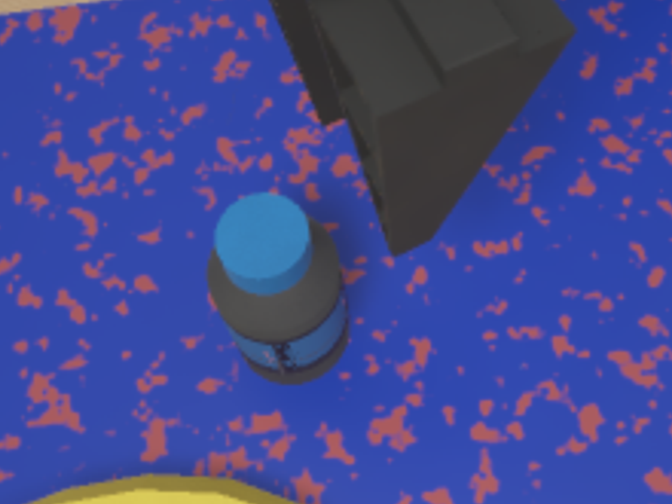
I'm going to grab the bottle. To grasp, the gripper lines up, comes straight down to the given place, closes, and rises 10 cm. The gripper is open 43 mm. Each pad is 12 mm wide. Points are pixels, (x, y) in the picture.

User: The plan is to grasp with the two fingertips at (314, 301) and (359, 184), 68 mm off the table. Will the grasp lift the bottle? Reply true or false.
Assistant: false
